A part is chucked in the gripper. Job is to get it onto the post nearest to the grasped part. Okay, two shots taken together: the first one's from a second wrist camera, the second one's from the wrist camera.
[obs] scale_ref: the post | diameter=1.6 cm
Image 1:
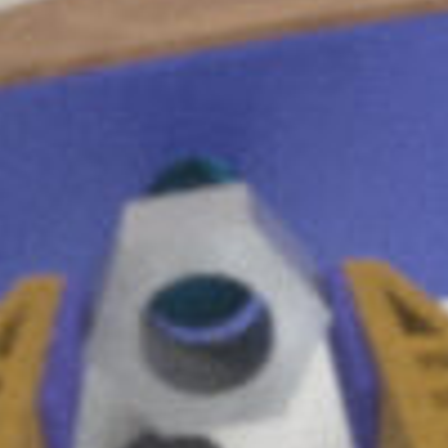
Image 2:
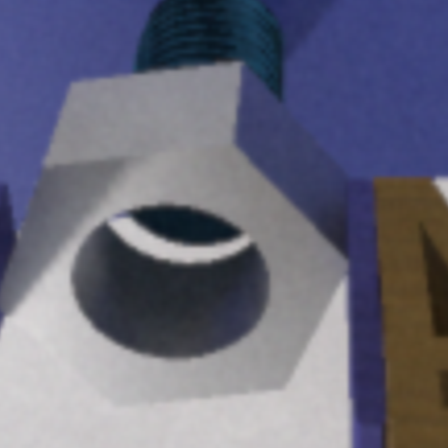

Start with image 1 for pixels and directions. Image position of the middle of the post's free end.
(197, 280)
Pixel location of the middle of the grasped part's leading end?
(203, 285)
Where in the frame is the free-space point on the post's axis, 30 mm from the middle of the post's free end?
(197, 405)
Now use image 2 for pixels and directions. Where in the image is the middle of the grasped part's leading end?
(186, 191)
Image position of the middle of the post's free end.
(196, 183)
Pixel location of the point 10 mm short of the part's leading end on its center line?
(175, 258)
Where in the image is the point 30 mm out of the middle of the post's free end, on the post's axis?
(168, 415)
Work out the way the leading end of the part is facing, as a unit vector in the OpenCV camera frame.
[-0.02, -0.52, 0.85]
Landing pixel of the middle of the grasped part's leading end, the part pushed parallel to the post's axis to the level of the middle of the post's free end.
(187, 182)
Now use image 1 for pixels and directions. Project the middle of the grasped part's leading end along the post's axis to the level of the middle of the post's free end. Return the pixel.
(203, 280)
